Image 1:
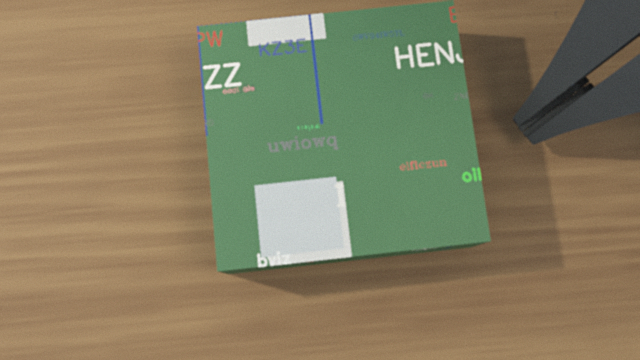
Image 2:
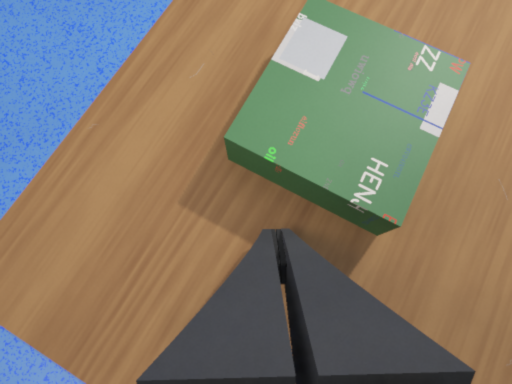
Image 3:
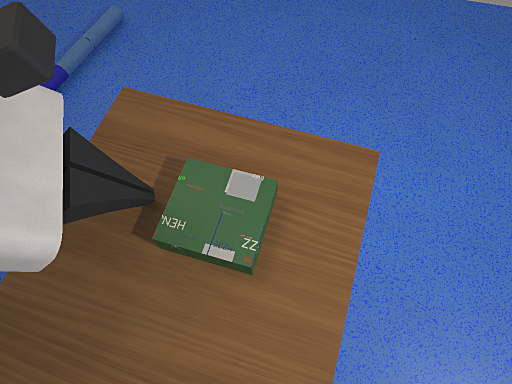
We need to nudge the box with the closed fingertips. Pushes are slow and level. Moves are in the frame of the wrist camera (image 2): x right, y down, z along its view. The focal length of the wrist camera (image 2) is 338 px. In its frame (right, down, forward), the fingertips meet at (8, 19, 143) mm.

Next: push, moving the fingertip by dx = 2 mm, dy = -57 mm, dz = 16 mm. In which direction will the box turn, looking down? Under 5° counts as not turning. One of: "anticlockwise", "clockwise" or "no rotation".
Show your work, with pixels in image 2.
The push goes from (275, 237) to (276, 111).
In image 2, it goes mostly up.
The center of mass is at (343, 113). Projected to the push's height, it's at (339, 120).
The push's line passes left of the center of mass.
Pushing up, left of the center of mass, turns it clockwise.
Answer: clockwise
